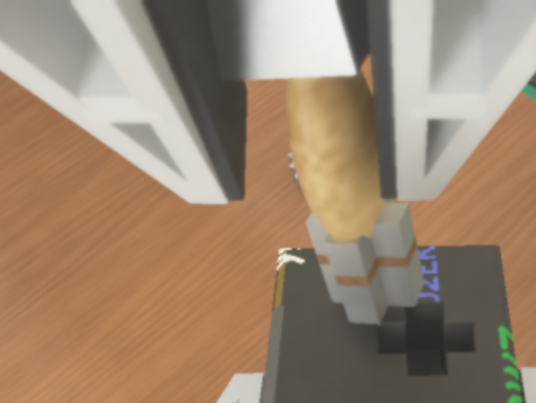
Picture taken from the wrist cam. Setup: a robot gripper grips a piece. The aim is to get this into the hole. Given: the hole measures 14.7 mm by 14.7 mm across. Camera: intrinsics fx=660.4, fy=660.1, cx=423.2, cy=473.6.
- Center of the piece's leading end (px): [378, 294]
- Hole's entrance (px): [425, 337]
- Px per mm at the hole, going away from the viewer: 4.9
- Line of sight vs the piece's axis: 53°
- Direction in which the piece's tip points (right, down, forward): [0.16, 0.58, 0.80]
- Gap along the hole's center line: 3 mm
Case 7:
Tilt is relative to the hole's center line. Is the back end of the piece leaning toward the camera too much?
No
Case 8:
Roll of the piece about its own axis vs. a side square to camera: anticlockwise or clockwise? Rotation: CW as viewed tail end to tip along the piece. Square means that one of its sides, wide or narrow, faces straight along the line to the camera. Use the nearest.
Clockwise
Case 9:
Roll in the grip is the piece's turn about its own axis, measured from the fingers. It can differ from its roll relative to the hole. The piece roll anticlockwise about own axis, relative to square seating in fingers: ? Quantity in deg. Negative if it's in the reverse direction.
-17
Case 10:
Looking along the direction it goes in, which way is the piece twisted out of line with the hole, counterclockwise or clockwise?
It's twisted 17° clockwise out of line.
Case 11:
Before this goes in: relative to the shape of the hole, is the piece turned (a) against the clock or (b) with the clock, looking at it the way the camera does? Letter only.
b
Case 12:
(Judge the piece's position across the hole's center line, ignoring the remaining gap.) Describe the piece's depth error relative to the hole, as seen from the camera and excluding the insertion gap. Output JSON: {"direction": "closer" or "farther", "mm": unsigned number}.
{"direction": "farther", "mm": 6}
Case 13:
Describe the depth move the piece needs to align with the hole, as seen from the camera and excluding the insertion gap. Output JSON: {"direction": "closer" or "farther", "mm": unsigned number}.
{"direction": "closer", "mm": 6}
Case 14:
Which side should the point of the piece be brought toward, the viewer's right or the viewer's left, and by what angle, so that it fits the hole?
The viewer's left, 9°
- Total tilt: 11°
